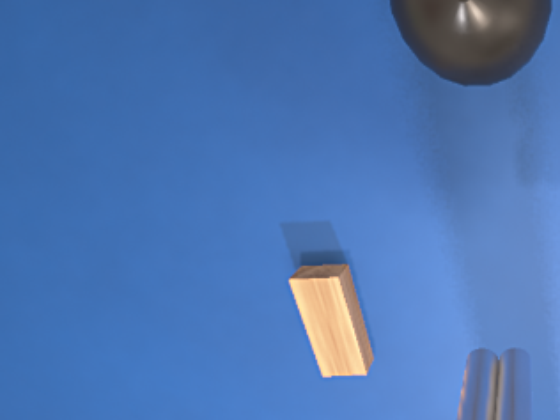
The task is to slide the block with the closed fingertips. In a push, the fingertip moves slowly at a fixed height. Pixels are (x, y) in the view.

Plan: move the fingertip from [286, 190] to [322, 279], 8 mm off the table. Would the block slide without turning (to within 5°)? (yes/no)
yes
